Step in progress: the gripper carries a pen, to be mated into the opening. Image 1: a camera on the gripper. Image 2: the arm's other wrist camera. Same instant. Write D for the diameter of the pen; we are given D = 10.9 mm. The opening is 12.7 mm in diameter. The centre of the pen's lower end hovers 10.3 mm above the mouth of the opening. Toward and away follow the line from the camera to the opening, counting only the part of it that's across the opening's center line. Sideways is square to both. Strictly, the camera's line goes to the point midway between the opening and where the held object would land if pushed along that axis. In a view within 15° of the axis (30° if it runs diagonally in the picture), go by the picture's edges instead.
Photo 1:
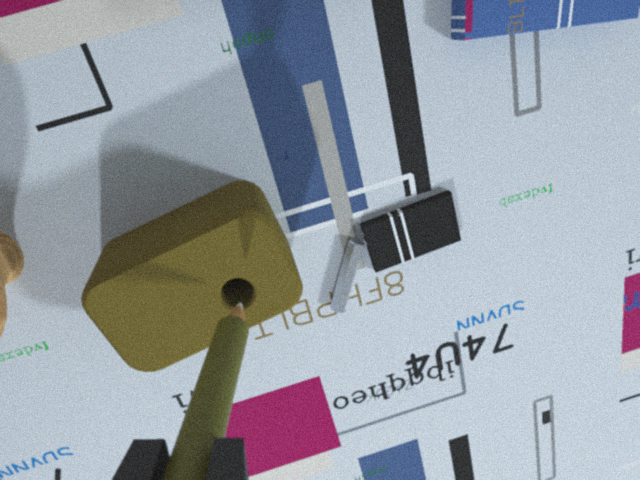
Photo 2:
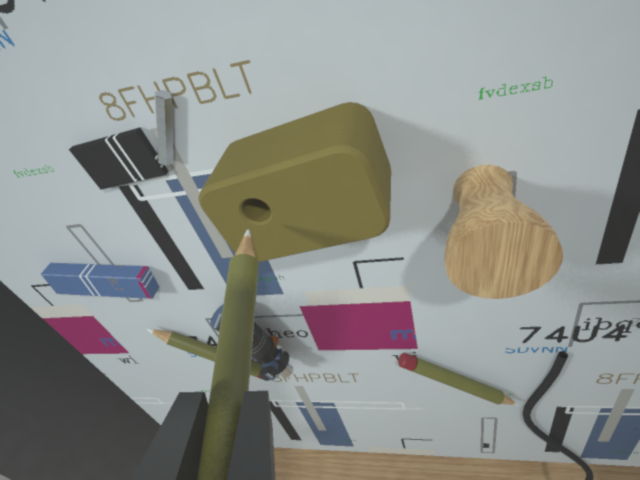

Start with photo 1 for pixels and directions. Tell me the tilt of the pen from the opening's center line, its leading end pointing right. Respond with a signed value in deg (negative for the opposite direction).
+11
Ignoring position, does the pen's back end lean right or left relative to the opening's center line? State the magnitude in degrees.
11 degrees left
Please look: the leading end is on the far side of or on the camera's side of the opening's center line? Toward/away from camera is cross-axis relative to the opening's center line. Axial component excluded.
Camera's side
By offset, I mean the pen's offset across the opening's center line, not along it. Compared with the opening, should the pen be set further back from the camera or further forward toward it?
Further back
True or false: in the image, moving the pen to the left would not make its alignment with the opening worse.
True
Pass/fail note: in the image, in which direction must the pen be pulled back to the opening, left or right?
Left
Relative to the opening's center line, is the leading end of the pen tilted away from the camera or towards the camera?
Away
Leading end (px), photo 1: (240, 303)
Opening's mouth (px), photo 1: (237, 293)
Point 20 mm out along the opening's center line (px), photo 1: (240, 322)
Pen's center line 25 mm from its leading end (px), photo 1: (229, 342)
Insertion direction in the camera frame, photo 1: [-0.17, -0.41, 0.90]
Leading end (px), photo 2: (248, 230)
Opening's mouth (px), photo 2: (255, 211)
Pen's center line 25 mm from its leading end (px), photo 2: (242, 278)
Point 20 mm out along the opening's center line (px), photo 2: (242, 244)
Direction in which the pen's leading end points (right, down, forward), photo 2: [-0.05, -0.71, 0.71]
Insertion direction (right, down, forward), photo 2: [0.14, -0.67, 0.73]
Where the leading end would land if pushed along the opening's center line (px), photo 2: (254, 214)
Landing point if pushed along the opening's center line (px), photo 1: (238, 289)
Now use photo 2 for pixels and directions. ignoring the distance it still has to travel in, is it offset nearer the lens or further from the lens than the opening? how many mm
further from the lens, 2 mm
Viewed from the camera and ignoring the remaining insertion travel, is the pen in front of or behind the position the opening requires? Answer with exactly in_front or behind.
behind
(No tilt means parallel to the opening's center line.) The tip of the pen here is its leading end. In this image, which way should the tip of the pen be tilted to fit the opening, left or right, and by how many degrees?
Right, 11 degrees
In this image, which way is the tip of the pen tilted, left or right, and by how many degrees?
Left, 11 degrees
